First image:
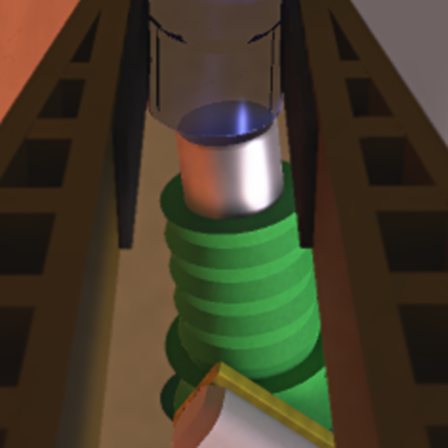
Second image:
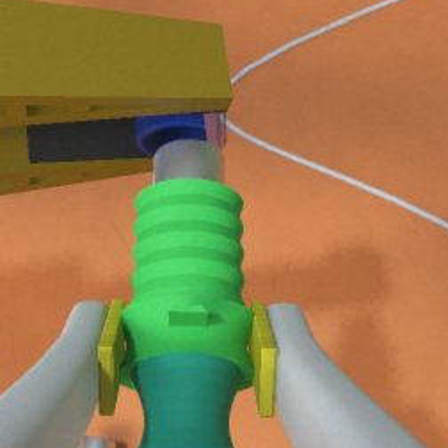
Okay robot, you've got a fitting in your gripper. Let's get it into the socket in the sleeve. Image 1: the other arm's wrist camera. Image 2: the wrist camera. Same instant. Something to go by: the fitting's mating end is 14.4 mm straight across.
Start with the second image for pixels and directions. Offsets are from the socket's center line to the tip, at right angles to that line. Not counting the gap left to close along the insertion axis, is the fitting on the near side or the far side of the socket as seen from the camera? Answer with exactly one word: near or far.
near
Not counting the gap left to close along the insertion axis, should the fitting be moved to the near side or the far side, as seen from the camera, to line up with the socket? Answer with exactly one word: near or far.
far
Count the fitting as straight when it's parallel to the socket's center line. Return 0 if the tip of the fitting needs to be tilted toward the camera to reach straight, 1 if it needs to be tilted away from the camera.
0
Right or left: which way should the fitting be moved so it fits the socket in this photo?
left
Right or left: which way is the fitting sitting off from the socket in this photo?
right
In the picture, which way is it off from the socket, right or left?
right
